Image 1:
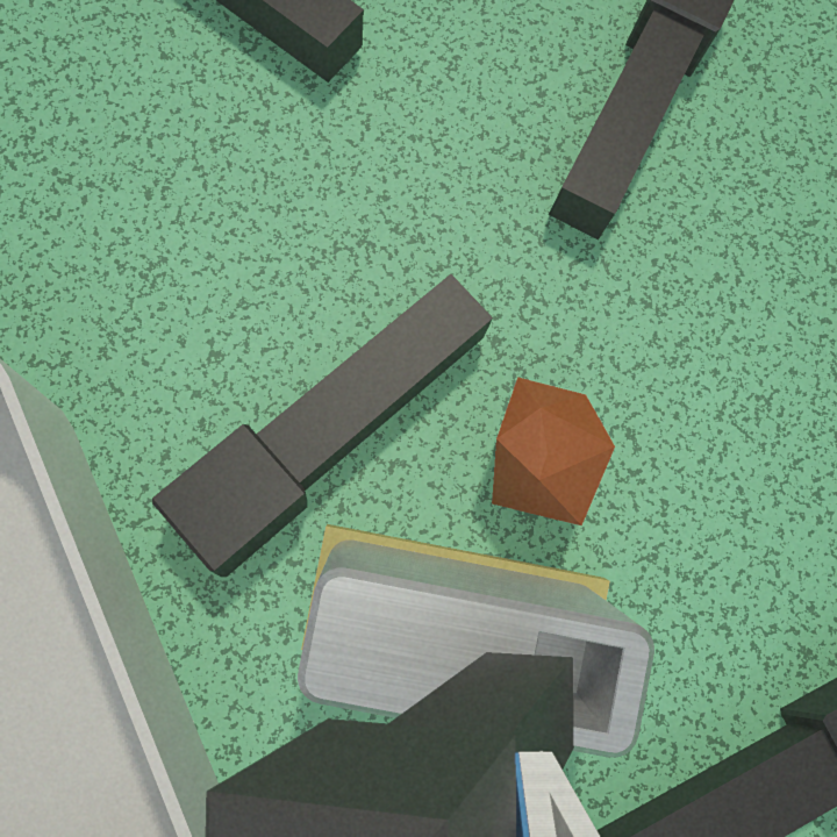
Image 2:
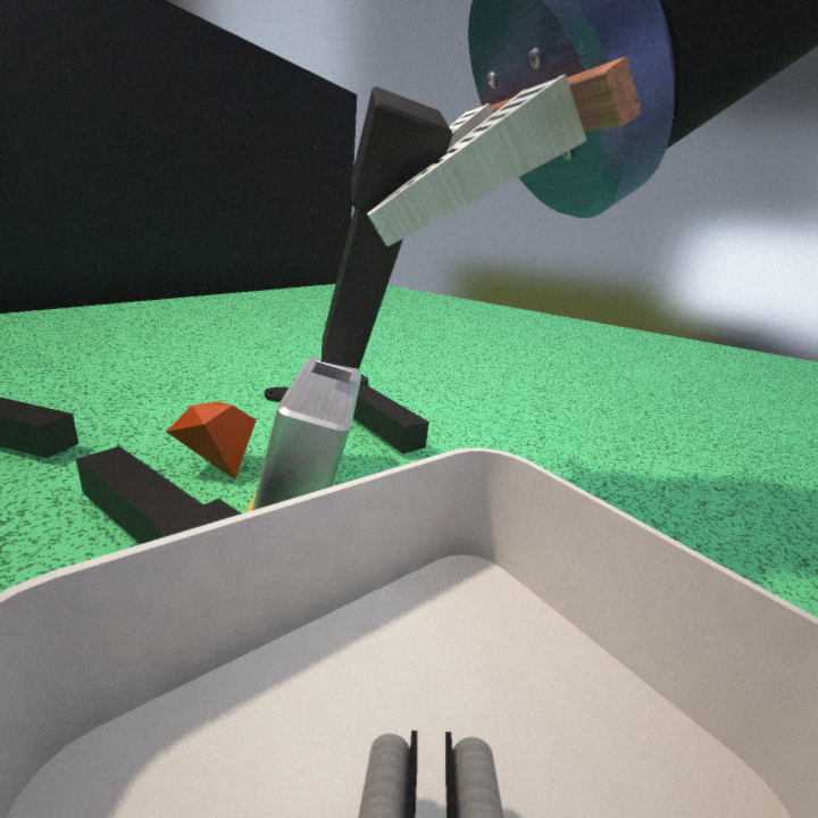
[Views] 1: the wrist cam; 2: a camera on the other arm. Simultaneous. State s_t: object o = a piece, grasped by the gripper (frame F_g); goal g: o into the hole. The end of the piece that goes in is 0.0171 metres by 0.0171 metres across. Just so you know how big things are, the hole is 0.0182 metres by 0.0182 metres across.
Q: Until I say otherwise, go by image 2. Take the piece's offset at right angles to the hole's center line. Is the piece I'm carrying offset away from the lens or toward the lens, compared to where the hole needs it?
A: It's offset toward the lens.
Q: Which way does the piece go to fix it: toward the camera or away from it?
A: Away from the camera, 11.6 mm.
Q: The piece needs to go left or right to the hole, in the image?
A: Left
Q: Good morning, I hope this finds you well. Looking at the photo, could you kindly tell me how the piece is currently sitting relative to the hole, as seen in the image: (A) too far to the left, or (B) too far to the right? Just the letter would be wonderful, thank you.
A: B
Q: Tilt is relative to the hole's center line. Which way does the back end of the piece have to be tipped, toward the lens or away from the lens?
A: Away from the lens
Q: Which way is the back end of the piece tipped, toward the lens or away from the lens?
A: Toward the lens
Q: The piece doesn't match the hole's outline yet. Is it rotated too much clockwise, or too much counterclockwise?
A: It's rotated too much counterclockwise.
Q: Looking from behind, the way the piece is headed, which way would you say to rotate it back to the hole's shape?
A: Clockwise.
